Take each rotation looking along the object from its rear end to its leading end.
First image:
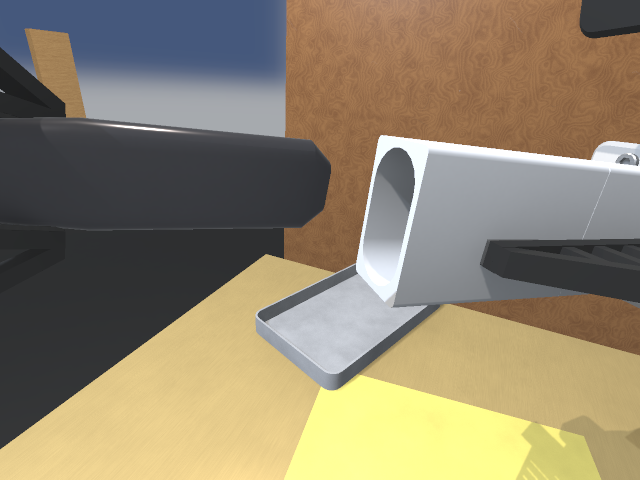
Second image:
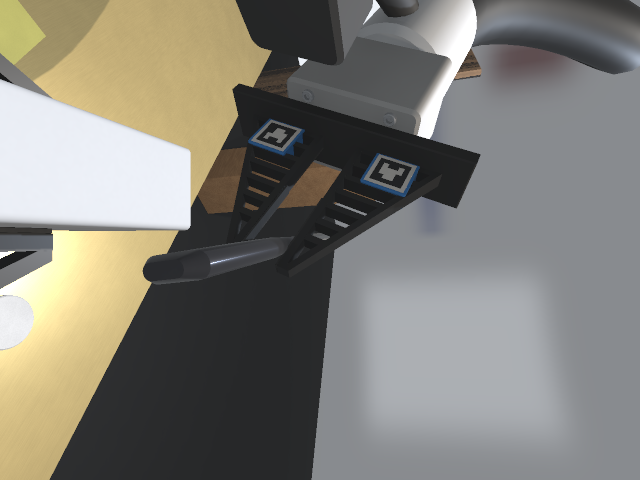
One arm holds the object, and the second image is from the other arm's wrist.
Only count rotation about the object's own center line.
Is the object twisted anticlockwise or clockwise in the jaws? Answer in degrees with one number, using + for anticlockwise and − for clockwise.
-29
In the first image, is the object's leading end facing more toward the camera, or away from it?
away
